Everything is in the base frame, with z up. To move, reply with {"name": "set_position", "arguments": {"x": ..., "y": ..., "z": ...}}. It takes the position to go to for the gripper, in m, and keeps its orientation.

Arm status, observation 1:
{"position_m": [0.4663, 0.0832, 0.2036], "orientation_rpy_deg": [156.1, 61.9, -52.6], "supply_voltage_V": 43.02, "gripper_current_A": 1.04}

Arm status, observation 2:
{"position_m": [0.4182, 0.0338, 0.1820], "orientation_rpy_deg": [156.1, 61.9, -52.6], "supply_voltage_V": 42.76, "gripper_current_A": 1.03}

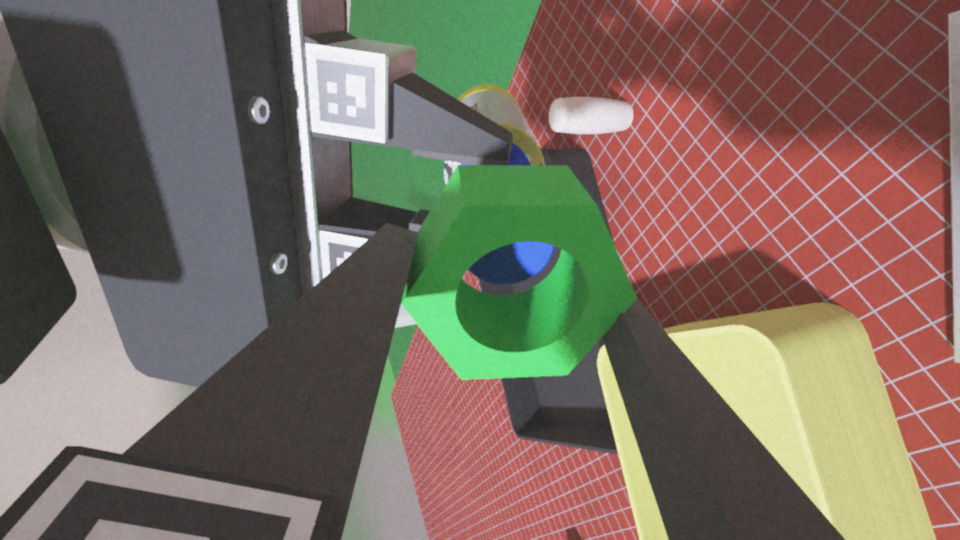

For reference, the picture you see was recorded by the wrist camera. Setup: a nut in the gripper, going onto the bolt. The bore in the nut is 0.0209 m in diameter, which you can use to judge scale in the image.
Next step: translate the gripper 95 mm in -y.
{"name": "set_position", "arguments": {"x": 0.4182, "y": -0.0612, "z": 0.1820}}

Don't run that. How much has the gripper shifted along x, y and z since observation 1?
[-0.0481, -0.0494, -0.0216]
